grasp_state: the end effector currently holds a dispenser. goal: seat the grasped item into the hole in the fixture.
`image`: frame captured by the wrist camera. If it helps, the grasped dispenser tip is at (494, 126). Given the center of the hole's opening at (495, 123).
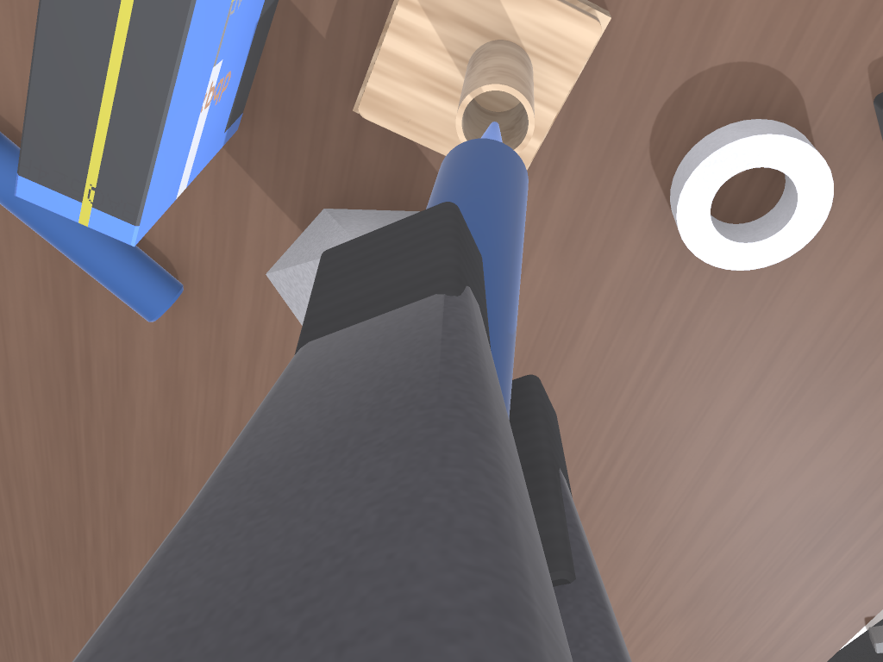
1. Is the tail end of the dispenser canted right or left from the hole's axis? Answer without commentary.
Left
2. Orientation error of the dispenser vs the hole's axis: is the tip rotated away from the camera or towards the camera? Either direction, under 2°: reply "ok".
ok
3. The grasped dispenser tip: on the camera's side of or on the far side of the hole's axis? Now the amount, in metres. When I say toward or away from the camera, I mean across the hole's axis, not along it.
0.000 m
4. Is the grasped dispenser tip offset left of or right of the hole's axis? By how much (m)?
0.000 m
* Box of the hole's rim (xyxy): [461, 90, 528, 155]
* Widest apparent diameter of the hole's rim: 67 px
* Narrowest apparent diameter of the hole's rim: 65 px
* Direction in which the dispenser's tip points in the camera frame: [0.13, -0.57, 0.81]
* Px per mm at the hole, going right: 4.8
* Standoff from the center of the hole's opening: 0.001 m
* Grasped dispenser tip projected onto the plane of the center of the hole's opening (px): (494, 123)
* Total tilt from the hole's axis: 2°
